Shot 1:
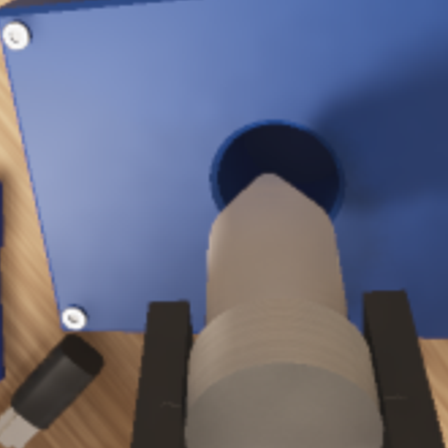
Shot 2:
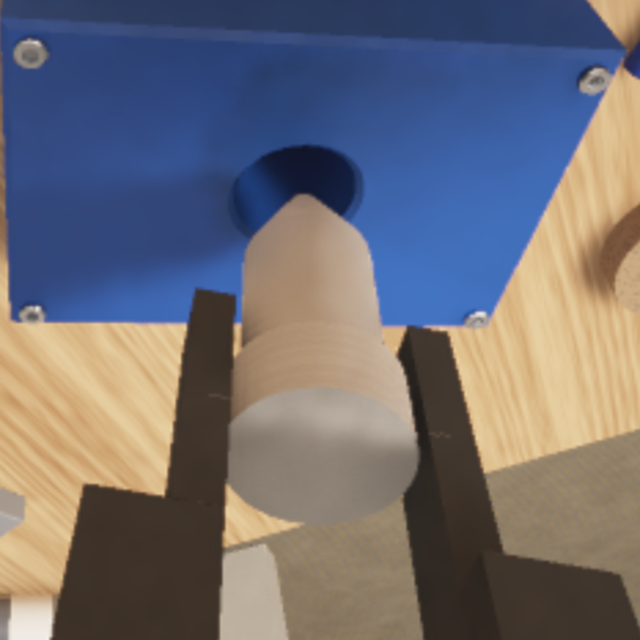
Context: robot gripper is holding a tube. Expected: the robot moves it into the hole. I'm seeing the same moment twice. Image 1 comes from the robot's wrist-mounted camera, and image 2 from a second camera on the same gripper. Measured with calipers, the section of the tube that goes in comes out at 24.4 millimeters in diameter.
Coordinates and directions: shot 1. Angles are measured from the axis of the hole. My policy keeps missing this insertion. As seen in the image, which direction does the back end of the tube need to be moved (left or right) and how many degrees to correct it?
Left, 13 degrees

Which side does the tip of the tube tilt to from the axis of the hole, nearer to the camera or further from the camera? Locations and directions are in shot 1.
Nearer

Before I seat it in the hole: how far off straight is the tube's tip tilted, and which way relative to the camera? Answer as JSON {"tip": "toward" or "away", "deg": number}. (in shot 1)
{"tip": "toward", "deg": 4}
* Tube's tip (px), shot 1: (268, 185)
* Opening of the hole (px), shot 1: (276, 184)
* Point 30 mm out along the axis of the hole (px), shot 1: (251, 246)
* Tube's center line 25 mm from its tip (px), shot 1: (272, 252)
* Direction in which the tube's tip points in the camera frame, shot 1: [0.08, -0.56, 0.82]
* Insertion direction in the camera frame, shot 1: [0.28, -0.44, 0.86]
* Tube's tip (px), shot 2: (303, 206)
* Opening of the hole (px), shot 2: (296, 198)
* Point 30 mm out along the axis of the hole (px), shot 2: (322, 301)
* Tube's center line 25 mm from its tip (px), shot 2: (307, 274)
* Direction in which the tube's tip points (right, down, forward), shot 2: [0.08, -0.56, 0.82]
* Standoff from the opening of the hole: 0.0018 m
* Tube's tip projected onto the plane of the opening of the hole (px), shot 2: (302, 200)
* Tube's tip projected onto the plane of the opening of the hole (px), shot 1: (269, 182)
